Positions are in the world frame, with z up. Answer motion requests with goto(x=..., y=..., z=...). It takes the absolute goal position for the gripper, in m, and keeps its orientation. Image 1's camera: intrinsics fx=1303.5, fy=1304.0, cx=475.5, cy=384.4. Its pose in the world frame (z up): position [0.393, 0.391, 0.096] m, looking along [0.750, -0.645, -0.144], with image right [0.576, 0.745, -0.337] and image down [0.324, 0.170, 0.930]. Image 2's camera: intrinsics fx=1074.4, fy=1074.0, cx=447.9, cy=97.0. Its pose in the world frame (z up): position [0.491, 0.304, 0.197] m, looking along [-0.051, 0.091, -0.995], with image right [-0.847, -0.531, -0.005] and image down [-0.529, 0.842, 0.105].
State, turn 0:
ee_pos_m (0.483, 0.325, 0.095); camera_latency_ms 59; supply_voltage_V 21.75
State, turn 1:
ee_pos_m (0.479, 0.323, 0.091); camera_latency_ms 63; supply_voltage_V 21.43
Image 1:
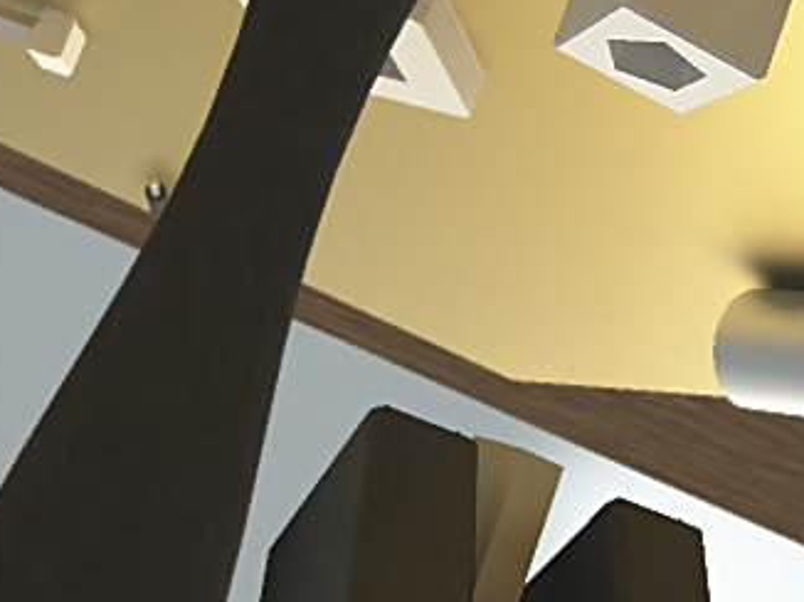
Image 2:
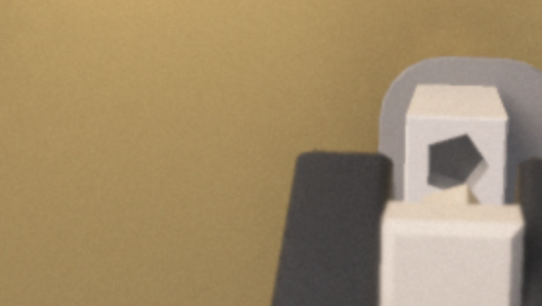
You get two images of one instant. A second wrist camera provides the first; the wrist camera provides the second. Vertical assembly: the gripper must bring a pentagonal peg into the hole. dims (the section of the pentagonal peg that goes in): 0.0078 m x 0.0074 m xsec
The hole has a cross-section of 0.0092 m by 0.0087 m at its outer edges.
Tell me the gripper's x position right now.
0.479 m
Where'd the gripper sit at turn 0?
(0.483, 0.325, 0.095)
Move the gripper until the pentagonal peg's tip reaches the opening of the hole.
goto(x=0.479, y=0.323, z=0.055)
